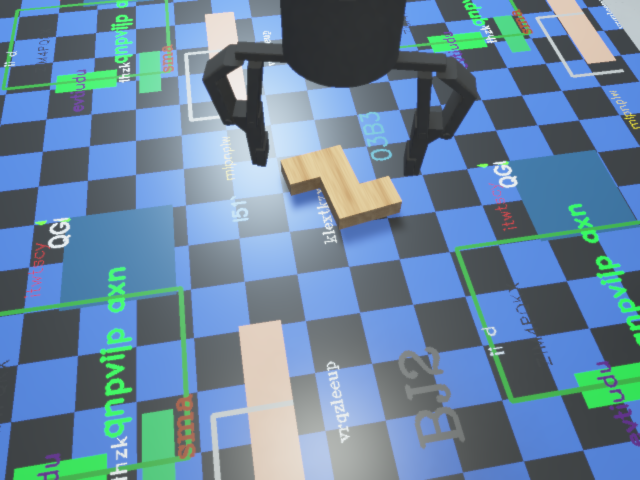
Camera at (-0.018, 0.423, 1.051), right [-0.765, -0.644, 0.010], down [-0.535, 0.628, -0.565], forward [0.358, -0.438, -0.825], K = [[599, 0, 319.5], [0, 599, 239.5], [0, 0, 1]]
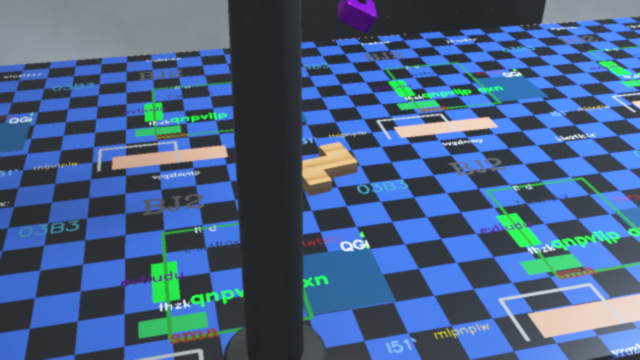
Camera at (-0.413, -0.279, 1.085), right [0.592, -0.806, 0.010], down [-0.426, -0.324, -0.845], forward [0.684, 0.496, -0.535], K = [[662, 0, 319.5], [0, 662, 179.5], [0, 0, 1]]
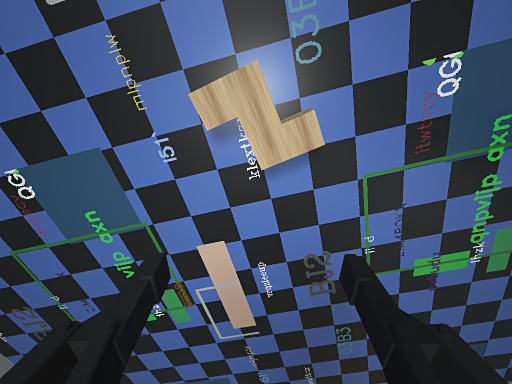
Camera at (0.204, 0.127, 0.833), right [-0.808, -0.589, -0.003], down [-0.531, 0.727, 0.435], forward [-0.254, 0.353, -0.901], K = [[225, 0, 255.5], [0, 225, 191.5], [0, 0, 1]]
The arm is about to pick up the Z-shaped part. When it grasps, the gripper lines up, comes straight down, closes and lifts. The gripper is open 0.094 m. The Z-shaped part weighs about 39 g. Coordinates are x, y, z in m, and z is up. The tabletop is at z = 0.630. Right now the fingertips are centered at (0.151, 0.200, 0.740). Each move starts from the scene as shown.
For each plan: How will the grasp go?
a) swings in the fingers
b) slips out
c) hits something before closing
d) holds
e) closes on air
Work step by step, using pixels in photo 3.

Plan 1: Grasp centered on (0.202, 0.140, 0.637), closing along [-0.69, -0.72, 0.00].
Open fingertips: (193, 110) and (307, 87)
Their height above the table: 0.007 m
Way in: clear.
The fingers overlap it by 0.009 m from their tips.
Width at the pads: 0.059 m
Once gripped, the pads press on it about 5° from head-on.
Weight: about 39 g
Center of mass: (259, 119), 0.024 m horizontally from the middle of where it's gripped
The pads can hold that.
Answer: d

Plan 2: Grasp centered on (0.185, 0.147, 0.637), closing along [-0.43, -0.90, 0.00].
Open fingertips: (214, 145) and (313, 89)
Their height above the table: 0.007 m
Way in: clear.
The fingers overlap it by 0.009 m from their tips.
Width at the pads: 0.030 m
Once gripped, the pads press on it head-on.
Weight: about 39 g
Center of mass: (259, 119), 0.002 m horizontally from the middle of where it's gripped
The pads can hold that.
Answer: d

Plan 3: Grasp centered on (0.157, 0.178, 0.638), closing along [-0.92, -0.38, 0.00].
Open fingertips: (214, 154) and (313, 177)
Their height above the table: 0.008 m
Way in: clear.
The fingers overlap it by 0.008 m from their tips.
They meet a corner or a slope.
That's too steep for friction to hold.
Answer: b

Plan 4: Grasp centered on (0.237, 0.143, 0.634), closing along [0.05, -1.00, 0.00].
Open fingertips: (184, 124) and (241, 9)
Their height above the table: 0.004 m
Way in: clear.
The fingers overlap it by 0.012 m from their tips.
They meet a corner or a slope.
That's too steep for friction to hold.
Answer: b

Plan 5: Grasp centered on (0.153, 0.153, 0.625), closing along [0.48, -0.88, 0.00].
Open fingertips: (276, 189) and (294, 89)
Their height above the table: -0.005 m
Way in: a finger hits the table at (307, 83).
Answer: c

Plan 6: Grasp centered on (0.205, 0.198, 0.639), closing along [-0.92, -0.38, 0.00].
Open fingertips: (154, 141) and (259, 165)
Their height above the table: 0.009 m
Way in: a finger hits the Z-shaped part at (268, 159).
Answer: c

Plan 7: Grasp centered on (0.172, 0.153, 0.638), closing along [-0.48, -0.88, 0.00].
Open fingertips: (220, 157) and (321, 110)
Their height above the table: 0.008 m
Way in: clear.
The fingers overlap it by 0.009 m from their tips.
Width at the pads: 0.058 m
Once gripped, the pads press on it head-on.
Weight: about 39 g
Center of mass: (259, 119), 0.021 m horizontally from the middle of where it's gripped
The pads can hold that.
Answer: d

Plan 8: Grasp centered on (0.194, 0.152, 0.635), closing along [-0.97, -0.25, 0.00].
Open fingertips: (194, 95) and (298, 138)
Their height above the table: 0.005 m
Way in: a finger hits the Z-shaped part at (311, 133).
Answer: c
